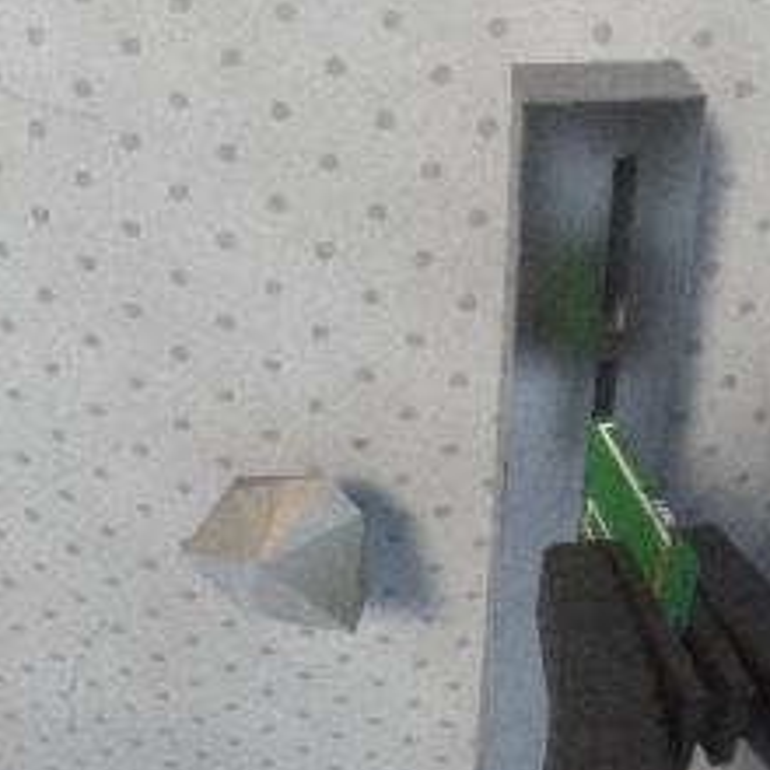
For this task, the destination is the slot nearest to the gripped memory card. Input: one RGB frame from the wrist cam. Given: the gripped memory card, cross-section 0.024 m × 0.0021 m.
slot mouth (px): (600, 431)
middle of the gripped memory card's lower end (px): (591, 492)
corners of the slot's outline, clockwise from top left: (597, 359), (619, 358), (602, 496), (582, 497)
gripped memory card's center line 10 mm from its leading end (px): (613, 535)
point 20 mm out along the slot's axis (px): (624, 529)
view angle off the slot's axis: 39.7°
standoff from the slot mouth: 10 mm
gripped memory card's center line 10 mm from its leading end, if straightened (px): (602, 544)
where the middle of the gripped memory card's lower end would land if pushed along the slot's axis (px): (581, 444)
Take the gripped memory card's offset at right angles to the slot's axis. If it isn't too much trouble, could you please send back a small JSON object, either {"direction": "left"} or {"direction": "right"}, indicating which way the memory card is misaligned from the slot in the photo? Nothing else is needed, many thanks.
{"direction": "left"}
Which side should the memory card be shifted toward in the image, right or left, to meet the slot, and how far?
Right, 3 mm
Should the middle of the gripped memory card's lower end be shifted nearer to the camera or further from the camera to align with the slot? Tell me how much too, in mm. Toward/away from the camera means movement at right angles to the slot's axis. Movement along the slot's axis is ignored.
nearer, 1 mm
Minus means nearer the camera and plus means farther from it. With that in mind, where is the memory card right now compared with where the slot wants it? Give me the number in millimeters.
+1 mm
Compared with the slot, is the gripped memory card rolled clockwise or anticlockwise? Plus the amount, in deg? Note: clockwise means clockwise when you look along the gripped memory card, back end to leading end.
clockwise, 2.0°
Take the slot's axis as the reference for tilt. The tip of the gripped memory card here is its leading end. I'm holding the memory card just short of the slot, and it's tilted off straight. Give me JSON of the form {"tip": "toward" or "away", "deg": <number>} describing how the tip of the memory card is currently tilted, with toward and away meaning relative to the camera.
{"tip": "away", "deg": 5.5}
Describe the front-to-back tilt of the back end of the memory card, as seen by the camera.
Leaning toward the camera
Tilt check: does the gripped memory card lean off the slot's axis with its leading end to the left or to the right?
left
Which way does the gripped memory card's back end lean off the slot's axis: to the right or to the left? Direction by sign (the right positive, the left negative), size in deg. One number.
8.7
